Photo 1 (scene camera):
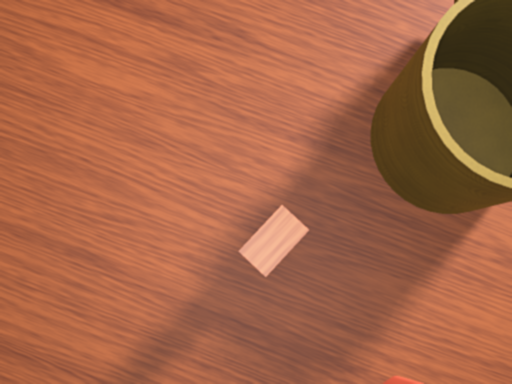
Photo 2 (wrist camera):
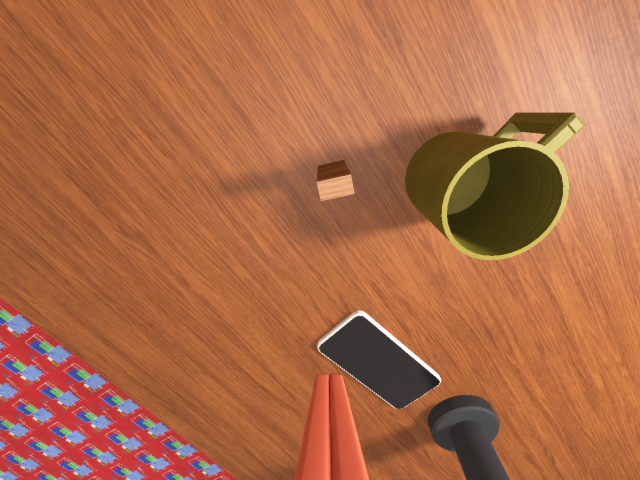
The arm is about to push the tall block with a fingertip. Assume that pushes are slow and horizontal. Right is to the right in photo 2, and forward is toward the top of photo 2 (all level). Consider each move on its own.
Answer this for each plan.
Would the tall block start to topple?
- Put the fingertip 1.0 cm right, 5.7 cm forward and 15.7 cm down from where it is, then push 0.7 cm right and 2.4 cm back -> Yes
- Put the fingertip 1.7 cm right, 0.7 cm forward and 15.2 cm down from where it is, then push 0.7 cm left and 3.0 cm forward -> Yes
